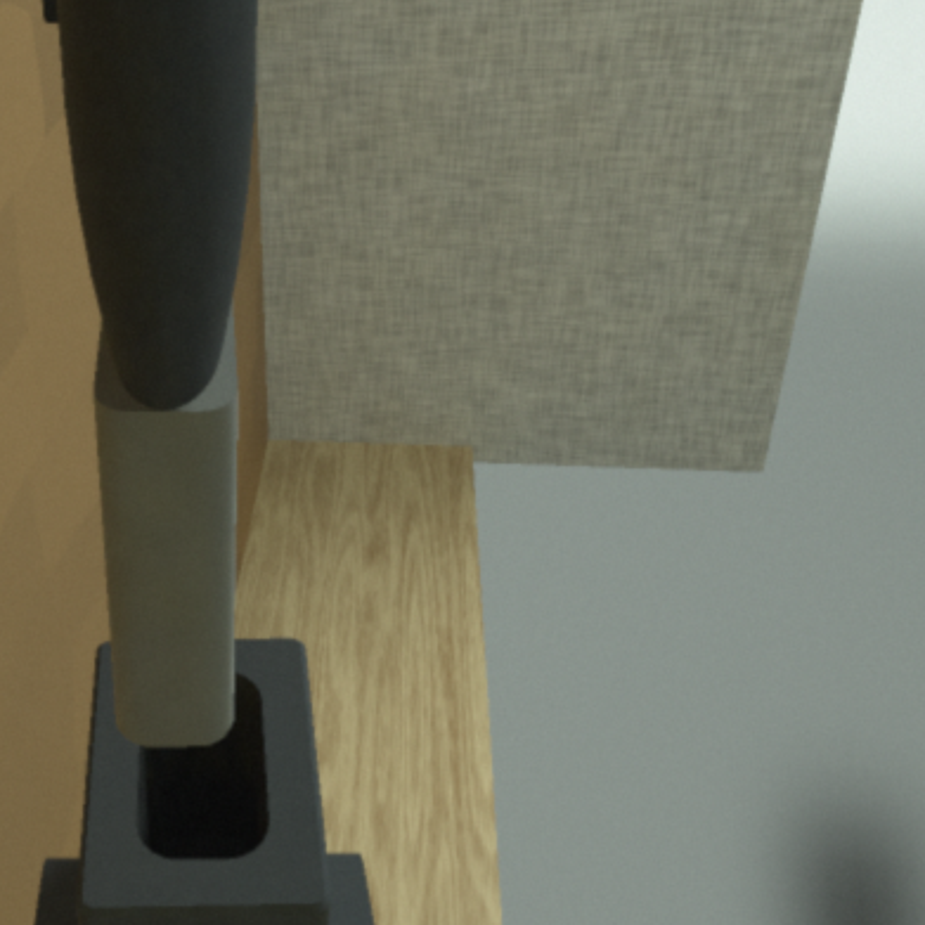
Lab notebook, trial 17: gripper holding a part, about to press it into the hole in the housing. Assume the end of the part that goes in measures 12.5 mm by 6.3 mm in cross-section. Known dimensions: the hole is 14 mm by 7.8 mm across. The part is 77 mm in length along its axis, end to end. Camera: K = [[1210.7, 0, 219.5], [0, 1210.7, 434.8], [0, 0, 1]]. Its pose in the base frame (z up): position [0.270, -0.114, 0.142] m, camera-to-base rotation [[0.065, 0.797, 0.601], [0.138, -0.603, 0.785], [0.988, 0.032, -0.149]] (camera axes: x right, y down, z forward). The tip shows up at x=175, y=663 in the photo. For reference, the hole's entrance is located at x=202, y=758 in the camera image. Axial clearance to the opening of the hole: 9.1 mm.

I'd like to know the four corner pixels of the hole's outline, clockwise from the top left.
x=142, y=671, x=260, y=670, x=272, y=858, x=134, y=861

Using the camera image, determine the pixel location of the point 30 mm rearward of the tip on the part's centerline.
x=162, y=160

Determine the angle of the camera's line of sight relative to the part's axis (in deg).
44°

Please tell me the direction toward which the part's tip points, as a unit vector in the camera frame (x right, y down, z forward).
[0.00, 0.82, 0.58]

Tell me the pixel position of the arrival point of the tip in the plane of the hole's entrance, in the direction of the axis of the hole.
x=178, y=764

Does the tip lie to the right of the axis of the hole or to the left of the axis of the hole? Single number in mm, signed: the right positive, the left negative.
-1.5

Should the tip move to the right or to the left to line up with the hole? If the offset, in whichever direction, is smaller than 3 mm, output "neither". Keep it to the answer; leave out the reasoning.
neither

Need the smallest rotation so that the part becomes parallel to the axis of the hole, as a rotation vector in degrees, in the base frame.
[0, 0, 2]

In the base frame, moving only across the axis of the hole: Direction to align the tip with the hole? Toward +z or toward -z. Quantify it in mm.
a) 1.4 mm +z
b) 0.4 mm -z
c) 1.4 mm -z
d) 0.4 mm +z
a

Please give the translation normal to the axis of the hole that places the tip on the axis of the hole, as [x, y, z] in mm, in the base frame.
[0.1, 0.6, 1.4]

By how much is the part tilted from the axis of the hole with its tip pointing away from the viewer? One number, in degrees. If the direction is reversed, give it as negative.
-2

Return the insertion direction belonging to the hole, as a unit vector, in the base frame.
[1.00, 0.00, -0.07]

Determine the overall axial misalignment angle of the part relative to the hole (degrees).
2°
